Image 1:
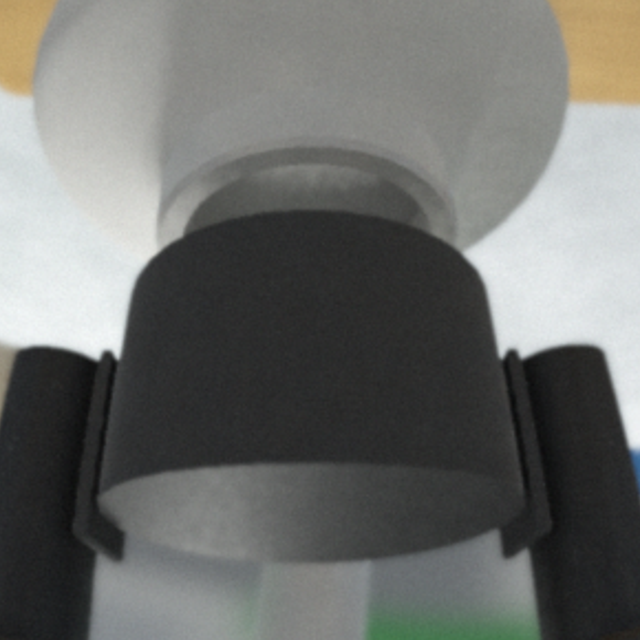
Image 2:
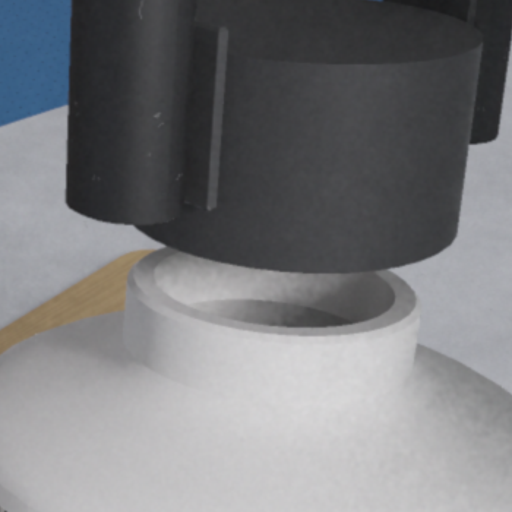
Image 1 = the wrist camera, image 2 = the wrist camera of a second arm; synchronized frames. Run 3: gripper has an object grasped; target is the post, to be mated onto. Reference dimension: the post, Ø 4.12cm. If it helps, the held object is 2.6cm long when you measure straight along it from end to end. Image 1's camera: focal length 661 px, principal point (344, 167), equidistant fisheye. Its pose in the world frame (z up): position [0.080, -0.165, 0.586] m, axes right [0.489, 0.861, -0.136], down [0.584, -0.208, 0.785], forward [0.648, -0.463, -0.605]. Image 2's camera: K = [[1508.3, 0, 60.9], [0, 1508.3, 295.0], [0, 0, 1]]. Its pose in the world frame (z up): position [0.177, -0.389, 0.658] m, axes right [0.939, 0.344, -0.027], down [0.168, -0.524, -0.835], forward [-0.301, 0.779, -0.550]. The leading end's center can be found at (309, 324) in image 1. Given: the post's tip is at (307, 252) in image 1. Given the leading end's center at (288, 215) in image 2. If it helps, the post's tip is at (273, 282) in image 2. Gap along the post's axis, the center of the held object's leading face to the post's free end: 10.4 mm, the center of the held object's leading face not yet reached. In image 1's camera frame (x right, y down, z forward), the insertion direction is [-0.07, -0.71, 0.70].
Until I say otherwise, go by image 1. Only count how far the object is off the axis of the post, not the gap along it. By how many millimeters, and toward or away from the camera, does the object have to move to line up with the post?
1 mm toward the camera.
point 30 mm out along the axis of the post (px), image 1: (318, 467)
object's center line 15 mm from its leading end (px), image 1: (310, 434)
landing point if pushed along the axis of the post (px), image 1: (306, 258)
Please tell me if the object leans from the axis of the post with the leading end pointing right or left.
right
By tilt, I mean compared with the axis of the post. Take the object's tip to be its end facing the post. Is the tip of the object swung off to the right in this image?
Yes.
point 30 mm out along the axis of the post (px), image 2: (296, 72)
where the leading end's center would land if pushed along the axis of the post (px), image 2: (280, 286)
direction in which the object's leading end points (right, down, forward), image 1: [-0.04, -0.71, 0.70]
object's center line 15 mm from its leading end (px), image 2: (297, 108)
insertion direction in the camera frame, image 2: [-0.05, 0.93, 0.35]
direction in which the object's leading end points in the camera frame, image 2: [-0.03, 0.93, 0.37]
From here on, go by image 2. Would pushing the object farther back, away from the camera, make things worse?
No
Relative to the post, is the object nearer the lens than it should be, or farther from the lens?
Nearer
